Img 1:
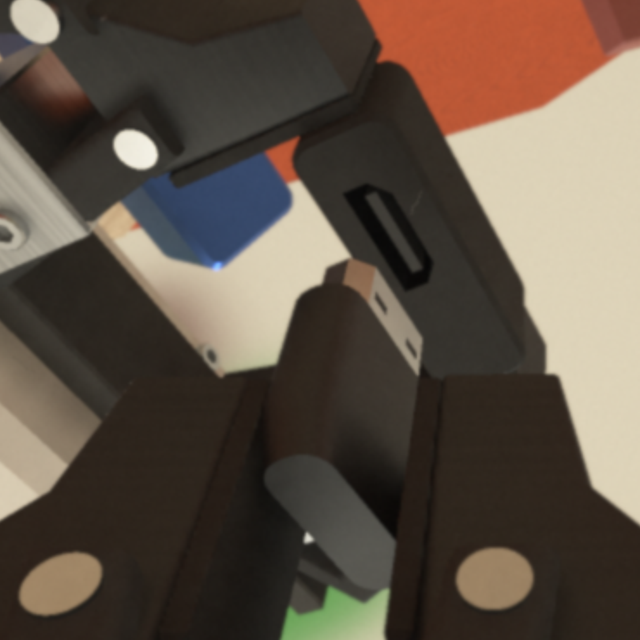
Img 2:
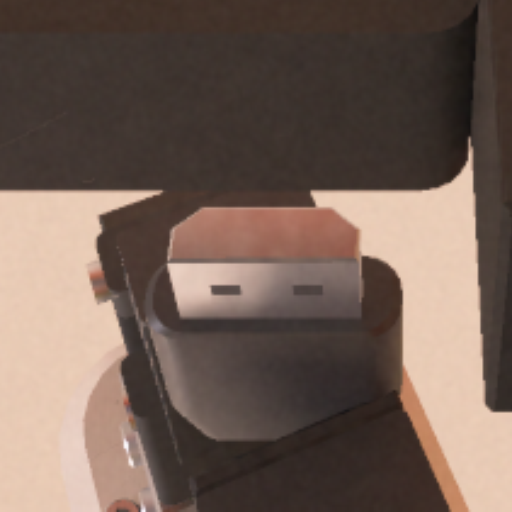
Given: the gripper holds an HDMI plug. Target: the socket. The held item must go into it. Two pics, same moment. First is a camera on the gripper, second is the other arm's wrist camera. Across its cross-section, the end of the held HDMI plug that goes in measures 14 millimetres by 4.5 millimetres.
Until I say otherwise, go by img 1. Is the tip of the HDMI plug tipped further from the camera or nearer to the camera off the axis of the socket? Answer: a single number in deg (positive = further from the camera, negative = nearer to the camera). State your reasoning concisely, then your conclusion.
Tip at (381, 310)
30 mm back along its center line: (343, 527)
If it were straight, that would be at (339, 528)
The difference has a component of 2.0 px nearer to the camera
At about 8.39 px/mm, that's 2.0 / 8.39 = 0.2 mm
Its rear end leans asin(0.2 / 30) = 0° that way
Final answer: 0
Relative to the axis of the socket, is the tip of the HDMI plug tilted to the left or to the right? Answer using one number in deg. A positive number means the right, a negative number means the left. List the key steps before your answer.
Tip at (381, 310)
30 mm back along its center line: (343, 527)
If it were straight, that would be at (339, 528)
The difference has a component of 3.4 px to the right
At about 12.86 px/mm, that's 3.4 / 12.86 = 0.3 mm
Its rear end leans asin(0.3 / 30) = 1° that way, so its tip points to the left
Final answer: -1
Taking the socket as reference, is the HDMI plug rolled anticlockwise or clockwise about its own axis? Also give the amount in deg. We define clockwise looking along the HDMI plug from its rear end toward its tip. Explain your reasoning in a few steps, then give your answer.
Across its tip, its midline runs from (362, 317) to (399, 302)
Matched to the socket, that would run from (362, 317) to (399, 302)
So it's rolled about 0°
Final answer: 0°
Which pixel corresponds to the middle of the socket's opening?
(394, 236)
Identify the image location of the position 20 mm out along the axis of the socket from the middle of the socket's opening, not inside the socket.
(374, 339)
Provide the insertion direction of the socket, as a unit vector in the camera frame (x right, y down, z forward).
[-0.02, -0.64, 0.77]
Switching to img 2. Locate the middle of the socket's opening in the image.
(250, 113)
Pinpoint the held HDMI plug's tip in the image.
(265, 232)
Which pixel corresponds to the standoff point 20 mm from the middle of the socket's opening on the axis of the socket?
(271, 269)
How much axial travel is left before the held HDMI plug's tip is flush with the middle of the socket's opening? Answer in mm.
14.7 mm
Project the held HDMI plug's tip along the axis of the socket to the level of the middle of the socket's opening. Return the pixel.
(249, 113)
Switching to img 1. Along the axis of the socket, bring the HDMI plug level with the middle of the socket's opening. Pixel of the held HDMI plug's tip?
(394, 237)
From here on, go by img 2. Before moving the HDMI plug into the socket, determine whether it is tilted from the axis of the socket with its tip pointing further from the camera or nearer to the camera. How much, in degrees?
1° nearer
